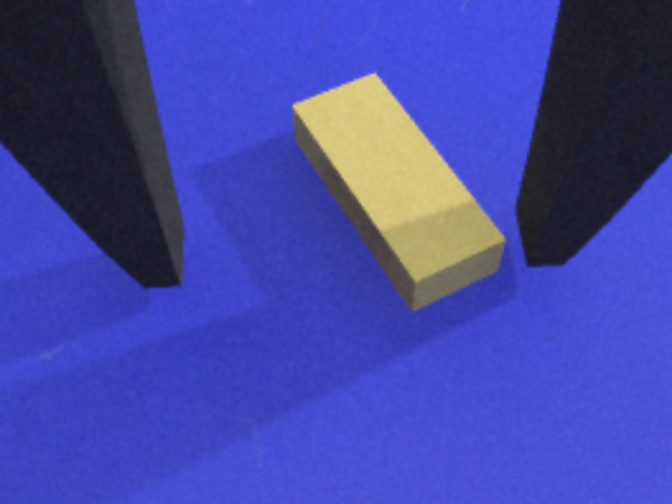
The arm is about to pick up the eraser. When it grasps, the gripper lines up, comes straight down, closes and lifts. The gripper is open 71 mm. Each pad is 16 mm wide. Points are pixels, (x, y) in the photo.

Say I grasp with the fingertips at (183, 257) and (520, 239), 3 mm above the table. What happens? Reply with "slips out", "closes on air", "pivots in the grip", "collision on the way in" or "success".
success
